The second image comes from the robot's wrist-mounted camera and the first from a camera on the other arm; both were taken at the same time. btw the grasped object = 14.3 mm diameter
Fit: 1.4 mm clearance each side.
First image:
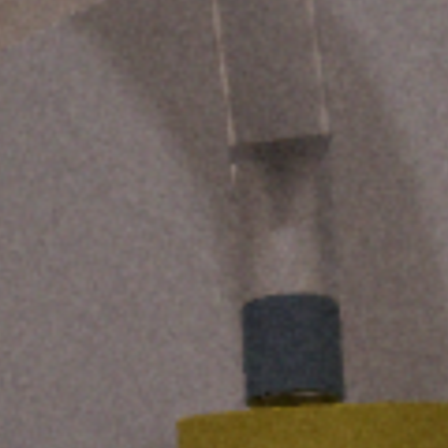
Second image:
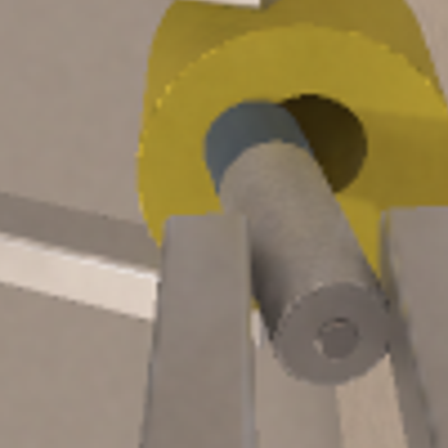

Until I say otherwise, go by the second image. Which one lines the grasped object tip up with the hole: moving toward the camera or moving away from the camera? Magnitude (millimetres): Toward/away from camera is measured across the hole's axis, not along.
Away, 2.1 mm

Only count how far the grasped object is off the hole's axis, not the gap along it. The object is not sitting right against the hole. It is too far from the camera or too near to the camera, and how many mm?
Too near to the camera, by 2.1 mm.

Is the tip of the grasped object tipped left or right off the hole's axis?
Left

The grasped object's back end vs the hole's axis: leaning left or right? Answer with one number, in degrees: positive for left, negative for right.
-10
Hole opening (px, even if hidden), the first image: (304, 414)
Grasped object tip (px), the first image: (295, 403)
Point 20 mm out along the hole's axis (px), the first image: (298, 280)
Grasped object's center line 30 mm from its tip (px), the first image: (285, 204)
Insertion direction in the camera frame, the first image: [0.05, 1.00, -0.02]
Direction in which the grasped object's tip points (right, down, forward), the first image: [0.05, 0.98, -0.18]
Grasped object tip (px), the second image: (252, 144)
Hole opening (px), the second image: (308, 148)
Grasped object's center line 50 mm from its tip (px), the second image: (335, 336)
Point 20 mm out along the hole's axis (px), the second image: (316, 215)
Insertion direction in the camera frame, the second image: [-0.03, -0.46, 0.89]
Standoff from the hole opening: 1.2 mm
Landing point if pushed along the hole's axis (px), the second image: (251, 141)
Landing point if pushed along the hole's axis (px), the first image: (295, 412)

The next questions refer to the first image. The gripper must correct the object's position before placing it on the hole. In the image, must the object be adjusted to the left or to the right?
To the right
